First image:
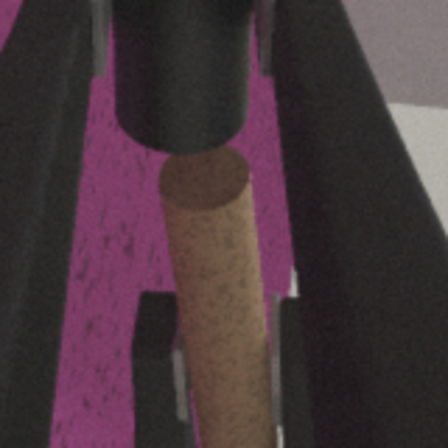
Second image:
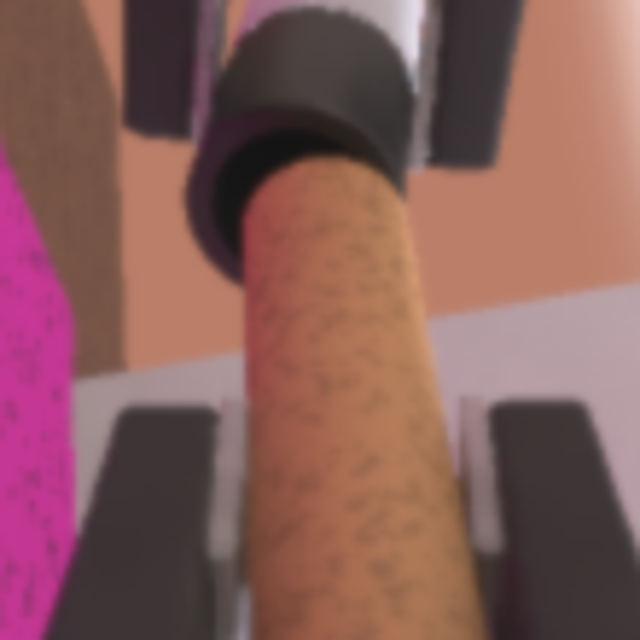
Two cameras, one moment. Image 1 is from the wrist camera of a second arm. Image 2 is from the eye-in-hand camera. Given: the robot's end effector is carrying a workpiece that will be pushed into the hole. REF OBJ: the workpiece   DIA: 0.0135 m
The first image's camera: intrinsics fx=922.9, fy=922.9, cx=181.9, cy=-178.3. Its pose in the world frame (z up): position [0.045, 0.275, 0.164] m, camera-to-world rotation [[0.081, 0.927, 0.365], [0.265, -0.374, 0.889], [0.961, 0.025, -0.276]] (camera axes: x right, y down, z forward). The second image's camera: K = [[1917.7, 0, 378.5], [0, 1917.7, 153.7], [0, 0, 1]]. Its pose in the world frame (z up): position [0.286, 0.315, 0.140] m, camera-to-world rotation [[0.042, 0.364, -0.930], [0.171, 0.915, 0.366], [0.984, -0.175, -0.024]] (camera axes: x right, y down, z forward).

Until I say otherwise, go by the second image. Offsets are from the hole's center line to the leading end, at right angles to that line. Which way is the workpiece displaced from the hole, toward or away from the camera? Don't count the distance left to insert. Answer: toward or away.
toward

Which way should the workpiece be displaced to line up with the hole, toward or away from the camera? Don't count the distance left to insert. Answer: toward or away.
away

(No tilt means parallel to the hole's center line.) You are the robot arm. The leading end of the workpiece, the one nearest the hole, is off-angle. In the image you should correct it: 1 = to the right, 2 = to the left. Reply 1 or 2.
1

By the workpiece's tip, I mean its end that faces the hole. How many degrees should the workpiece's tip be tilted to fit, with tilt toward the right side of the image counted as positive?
7°

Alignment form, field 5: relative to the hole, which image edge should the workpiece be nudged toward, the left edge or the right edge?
Left edge

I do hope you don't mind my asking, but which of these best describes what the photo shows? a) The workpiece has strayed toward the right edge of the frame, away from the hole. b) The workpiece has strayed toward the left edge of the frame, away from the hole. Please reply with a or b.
a
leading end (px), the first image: (203, 174)
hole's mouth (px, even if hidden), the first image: (181, 109)
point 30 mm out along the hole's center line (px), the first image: (180, 261)
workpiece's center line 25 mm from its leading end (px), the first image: (219, 294)
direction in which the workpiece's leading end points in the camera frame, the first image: [-0.11, -0.91, -0.40]
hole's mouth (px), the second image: (294, 206)
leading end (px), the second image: (326, 234)
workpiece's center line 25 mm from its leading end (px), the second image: (341, 393)
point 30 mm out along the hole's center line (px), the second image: (258, 373)
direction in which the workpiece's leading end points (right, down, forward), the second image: [-0.07, -0.41, 0.91]
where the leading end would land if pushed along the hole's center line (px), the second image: (334, 185)
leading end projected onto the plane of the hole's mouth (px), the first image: (204, 120)
